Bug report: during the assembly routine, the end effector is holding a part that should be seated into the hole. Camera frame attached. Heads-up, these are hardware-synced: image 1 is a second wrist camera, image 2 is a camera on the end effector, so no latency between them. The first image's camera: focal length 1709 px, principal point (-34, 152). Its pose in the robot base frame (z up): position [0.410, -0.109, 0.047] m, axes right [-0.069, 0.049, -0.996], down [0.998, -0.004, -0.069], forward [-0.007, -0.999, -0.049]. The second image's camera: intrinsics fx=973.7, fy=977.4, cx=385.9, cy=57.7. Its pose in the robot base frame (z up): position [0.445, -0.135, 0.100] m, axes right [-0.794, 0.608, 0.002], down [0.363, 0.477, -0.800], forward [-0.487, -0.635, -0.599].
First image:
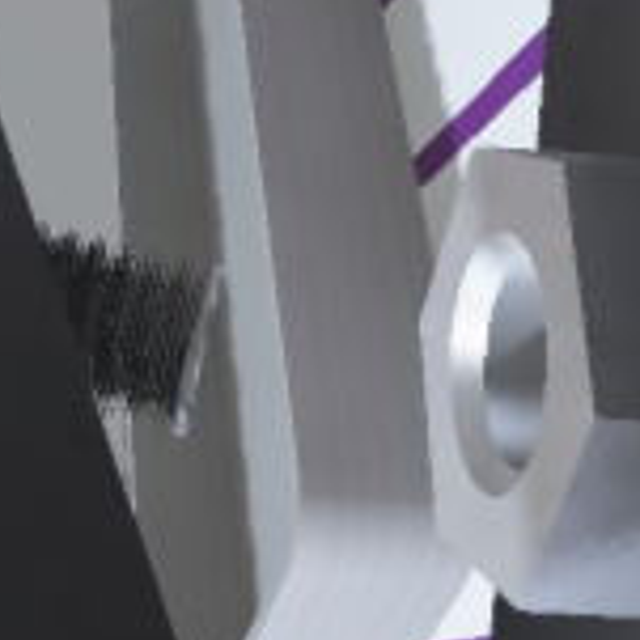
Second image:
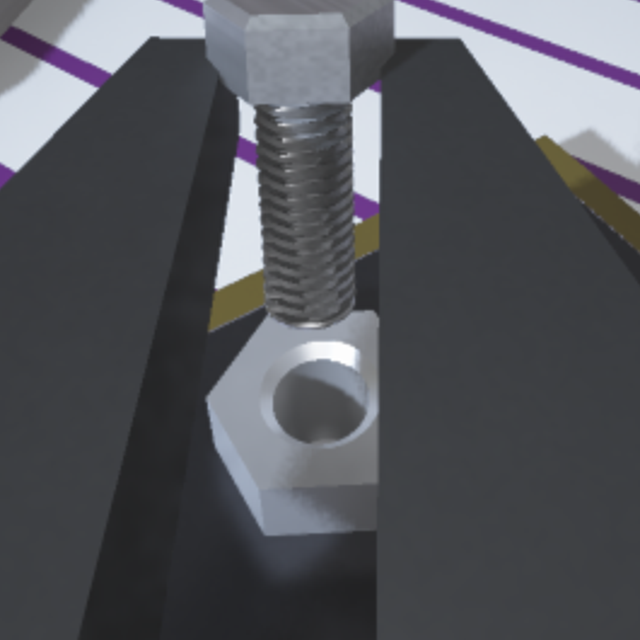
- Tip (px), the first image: (204, 350)
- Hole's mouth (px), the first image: (494, 363)
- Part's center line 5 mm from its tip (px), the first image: (91, 323)
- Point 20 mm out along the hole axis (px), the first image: (37, 333)
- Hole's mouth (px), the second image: (320, 392)
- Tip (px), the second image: (310, 303)
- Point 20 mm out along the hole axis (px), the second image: (311, 244)
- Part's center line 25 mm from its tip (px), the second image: (300, 27)
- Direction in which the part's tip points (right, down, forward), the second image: [0.00, 0.93, 0.37]
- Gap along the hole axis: 13 mm
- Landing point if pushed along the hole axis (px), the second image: (316, 392)
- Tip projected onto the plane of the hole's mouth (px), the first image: (492, 369)
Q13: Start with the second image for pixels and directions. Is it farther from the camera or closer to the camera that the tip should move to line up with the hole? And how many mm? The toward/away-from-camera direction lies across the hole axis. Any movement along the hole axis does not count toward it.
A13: 0 mm
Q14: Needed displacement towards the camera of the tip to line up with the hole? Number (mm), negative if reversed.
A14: 0
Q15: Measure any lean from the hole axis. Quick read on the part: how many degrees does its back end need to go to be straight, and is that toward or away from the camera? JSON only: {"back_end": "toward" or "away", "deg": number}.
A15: {"back_end": "toward", "deg": 14.8}
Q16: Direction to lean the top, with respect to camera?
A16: Toward the camera.
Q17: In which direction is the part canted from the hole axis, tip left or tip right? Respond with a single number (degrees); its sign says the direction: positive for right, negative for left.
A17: -1.5
